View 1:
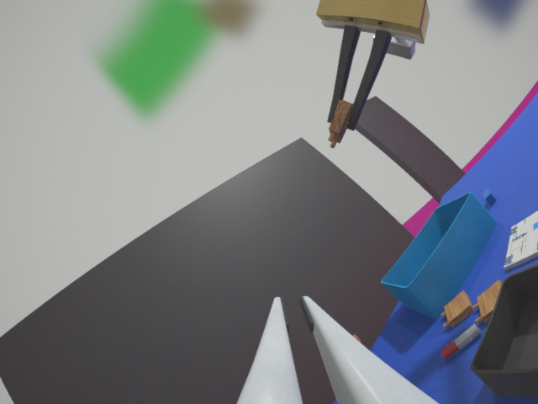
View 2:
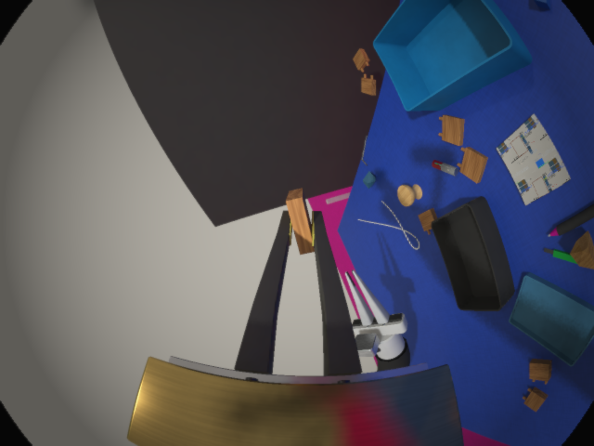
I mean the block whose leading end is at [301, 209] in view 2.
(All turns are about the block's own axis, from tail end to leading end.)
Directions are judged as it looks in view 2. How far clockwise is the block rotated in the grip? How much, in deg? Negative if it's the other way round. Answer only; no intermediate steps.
-14
